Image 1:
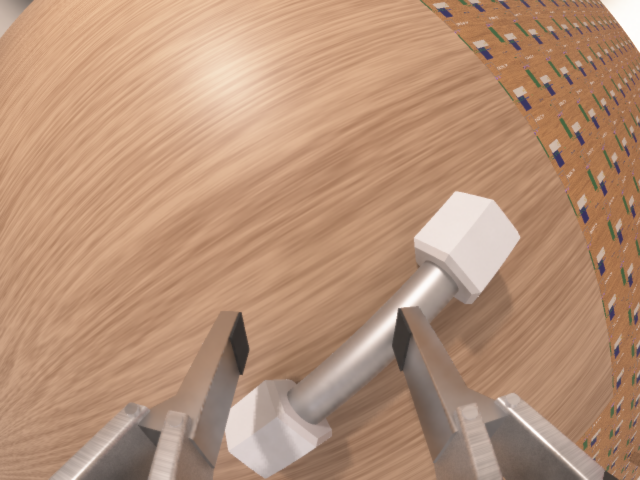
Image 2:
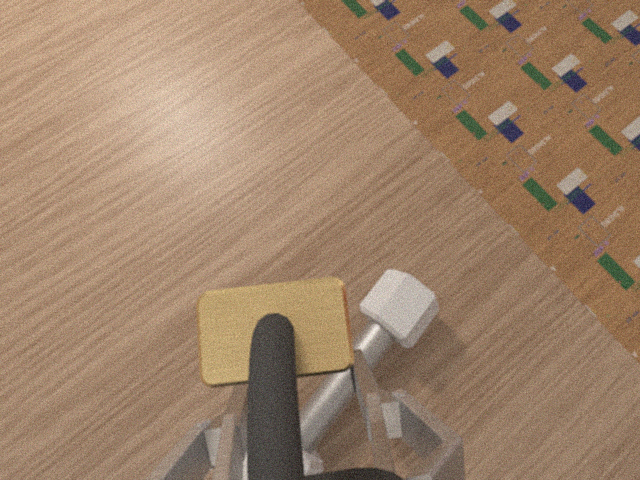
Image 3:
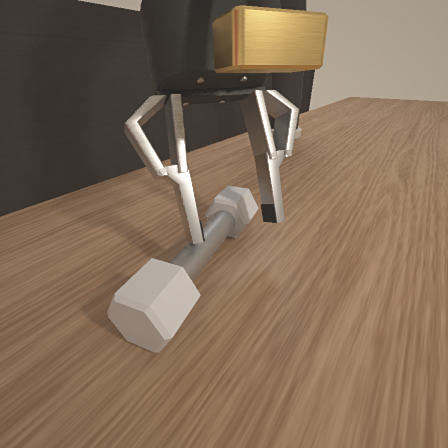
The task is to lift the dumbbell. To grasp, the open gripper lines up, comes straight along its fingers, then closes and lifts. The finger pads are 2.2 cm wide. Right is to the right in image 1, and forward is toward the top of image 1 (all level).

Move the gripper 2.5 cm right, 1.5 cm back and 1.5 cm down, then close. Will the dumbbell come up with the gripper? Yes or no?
No
